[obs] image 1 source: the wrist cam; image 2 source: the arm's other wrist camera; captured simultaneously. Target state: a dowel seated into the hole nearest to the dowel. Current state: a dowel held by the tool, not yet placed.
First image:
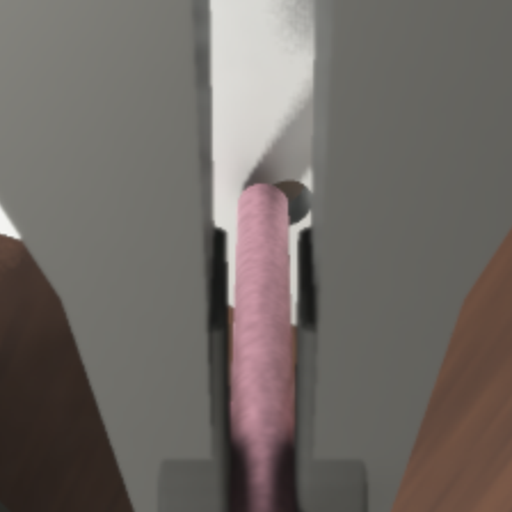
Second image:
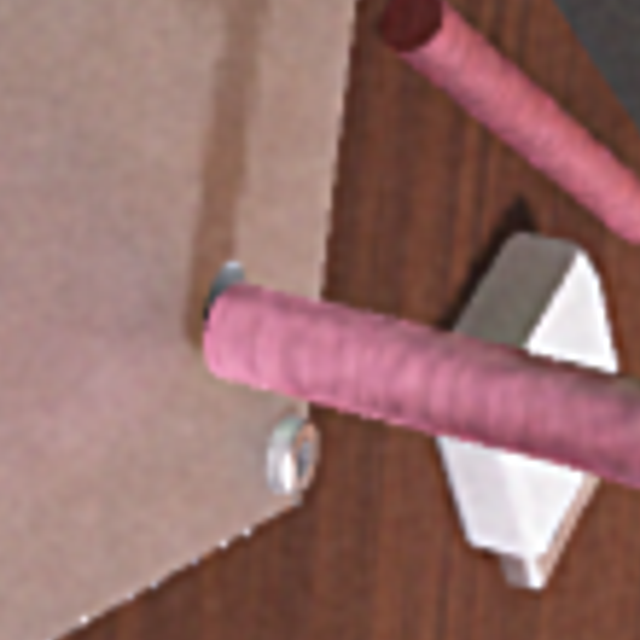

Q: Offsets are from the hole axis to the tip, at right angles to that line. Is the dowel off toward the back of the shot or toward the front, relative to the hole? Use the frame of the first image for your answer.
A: Toward the front
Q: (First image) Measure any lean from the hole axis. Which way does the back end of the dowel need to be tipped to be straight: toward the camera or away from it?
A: The back end needs to be tipped away from the camera.
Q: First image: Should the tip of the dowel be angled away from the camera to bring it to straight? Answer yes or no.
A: no
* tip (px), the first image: (262, 206)
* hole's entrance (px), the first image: (285, 203)
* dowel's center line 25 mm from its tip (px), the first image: (262, 303)
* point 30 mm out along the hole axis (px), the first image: (334, 336)
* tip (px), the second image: (234, 330)
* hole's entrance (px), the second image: (225, 313)
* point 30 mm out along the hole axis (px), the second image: (595, 380)
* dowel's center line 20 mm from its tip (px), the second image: (457, 386)
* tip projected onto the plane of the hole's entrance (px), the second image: (199, 323)
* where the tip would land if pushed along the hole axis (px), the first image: (258, 195)
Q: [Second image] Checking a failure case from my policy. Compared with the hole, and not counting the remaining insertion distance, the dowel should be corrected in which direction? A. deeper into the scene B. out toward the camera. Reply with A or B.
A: A
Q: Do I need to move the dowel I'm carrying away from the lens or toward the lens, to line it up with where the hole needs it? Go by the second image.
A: I need to move it away from the lens.
